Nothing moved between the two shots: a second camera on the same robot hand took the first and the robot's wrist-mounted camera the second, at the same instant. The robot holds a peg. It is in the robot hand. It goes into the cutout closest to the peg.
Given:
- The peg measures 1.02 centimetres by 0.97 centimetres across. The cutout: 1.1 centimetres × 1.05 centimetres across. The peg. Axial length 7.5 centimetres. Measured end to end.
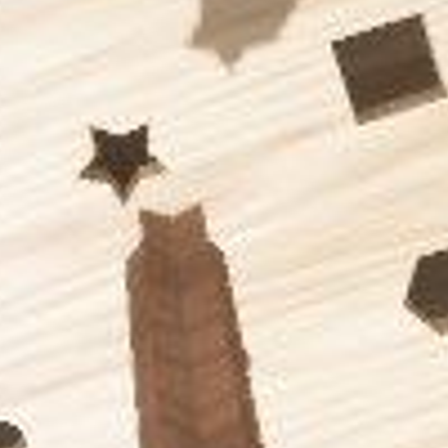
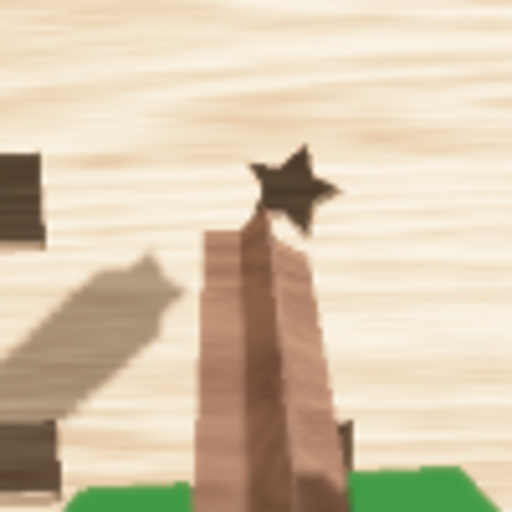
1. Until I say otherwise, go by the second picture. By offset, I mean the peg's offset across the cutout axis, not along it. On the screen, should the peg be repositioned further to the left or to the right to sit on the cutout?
It should be repositioned further to the right.

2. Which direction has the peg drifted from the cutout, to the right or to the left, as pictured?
It has drifted to the left.

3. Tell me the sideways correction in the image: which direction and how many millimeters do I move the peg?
Right, 4.6 mm
